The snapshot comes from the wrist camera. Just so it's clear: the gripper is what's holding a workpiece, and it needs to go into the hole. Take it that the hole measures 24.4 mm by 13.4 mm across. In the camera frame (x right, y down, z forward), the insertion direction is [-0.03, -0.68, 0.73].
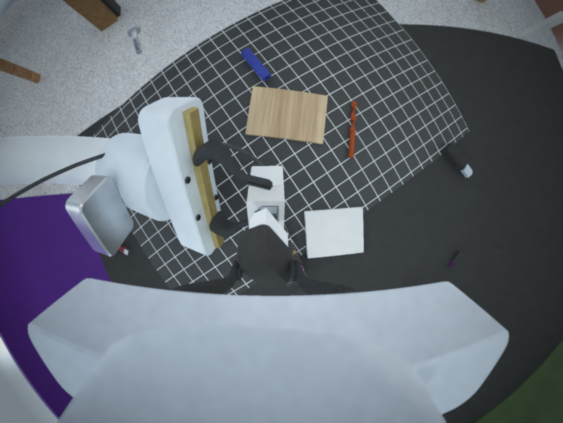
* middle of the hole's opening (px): (266, 221)
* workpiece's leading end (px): (267, 225)
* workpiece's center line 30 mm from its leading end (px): (266, 271)
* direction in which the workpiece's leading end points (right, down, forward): [-0.01, -0.71, 0.70]
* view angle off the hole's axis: 45.5°
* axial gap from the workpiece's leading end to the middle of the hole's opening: 9.0 mm
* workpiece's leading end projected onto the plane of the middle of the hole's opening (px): (267, 214)
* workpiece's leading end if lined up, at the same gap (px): (265, 232)
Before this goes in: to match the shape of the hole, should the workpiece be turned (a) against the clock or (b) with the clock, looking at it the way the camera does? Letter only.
b
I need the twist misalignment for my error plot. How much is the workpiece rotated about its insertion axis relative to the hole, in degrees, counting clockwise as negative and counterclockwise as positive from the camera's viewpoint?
29.8°
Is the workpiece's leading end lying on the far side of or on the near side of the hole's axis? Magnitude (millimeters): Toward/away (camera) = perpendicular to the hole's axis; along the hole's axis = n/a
near side, 6.4 mm
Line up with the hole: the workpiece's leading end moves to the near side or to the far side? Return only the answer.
far side
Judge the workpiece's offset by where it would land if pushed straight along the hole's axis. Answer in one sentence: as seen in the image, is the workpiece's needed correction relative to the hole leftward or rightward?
Its needed correction is leftward.
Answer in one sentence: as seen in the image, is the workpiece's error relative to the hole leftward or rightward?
Its error is rightward.
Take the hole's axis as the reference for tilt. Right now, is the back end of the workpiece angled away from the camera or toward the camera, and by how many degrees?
Away from the camera, 2.2 degrees
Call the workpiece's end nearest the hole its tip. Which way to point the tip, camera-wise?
Away from the camera.
